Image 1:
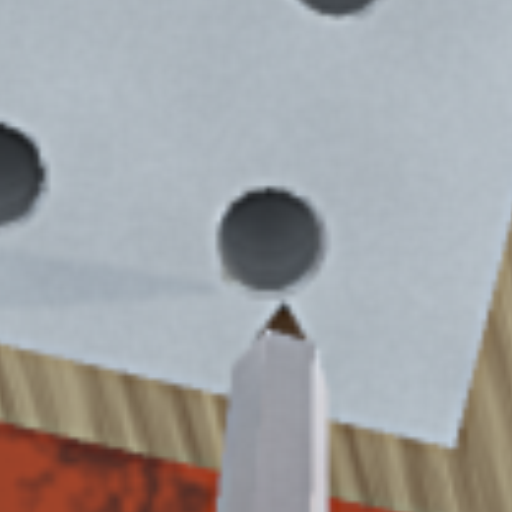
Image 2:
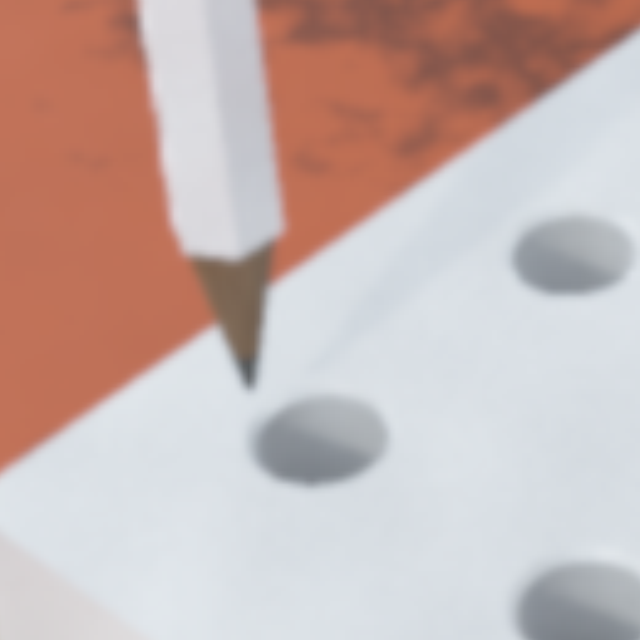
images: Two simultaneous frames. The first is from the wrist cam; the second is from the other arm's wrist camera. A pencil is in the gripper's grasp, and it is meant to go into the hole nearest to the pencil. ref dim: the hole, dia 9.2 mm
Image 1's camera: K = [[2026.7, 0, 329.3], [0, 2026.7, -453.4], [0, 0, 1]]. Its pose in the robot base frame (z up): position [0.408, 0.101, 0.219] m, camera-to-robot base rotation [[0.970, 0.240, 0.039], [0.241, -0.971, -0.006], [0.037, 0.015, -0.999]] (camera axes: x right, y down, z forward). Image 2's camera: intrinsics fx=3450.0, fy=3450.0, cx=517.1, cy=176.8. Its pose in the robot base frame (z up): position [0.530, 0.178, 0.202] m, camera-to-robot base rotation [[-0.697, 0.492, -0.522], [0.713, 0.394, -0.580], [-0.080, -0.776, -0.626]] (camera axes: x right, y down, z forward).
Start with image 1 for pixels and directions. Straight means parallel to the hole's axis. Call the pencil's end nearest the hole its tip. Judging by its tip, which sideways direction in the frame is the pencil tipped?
Right
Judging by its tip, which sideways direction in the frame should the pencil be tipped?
Left
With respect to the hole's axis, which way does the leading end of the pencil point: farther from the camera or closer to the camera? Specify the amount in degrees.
Farther, 0.2°
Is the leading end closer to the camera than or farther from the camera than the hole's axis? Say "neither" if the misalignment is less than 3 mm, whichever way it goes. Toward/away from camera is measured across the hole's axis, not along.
Farther
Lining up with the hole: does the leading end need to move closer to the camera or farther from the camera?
Closer
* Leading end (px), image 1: [283, 307]
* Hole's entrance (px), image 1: [268, 242]
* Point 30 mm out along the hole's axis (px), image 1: [271, 389]
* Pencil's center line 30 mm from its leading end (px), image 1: [274, 471]
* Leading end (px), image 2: [250, 387]
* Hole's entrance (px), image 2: [321, 433]
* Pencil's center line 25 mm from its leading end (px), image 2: [208, 88]
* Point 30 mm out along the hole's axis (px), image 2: [266, 85]
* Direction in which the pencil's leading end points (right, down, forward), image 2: [0.06, 0.80, 0.60]
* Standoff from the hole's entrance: 3.6 mm
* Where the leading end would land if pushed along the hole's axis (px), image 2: [257, 426]
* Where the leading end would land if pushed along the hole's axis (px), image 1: [283, 291]
